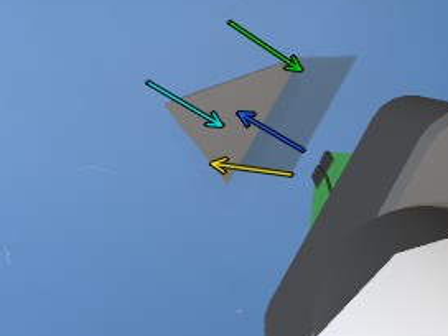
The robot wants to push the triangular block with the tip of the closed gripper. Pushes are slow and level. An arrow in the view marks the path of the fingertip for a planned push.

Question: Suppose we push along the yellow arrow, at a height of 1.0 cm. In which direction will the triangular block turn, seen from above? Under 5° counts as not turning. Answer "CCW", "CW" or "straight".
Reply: CW
